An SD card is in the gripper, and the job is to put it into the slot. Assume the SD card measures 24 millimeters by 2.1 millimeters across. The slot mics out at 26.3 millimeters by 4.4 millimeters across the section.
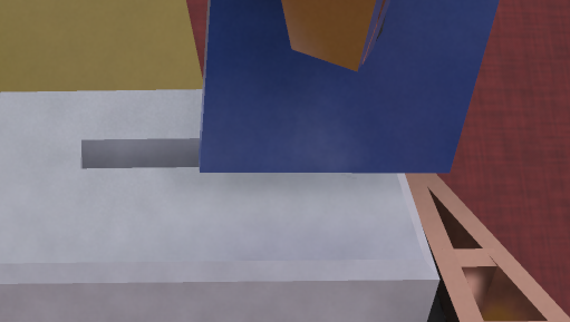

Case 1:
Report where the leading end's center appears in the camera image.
(322,166)
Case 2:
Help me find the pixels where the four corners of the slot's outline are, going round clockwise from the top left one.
(81,139), (322,136), (329,165), (80,168)
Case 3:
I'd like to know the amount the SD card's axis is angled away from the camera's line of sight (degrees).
46°
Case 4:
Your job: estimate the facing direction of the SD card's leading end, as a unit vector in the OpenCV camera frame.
[0.02, 0.78, 0.63]
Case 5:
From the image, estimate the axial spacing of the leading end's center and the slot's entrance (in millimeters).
6 mm
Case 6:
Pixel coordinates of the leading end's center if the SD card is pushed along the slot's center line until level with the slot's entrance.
(315,205)
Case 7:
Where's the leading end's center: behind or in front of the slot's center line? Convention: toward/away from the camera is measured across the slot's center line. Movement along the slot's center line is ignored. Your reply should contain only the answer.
In front
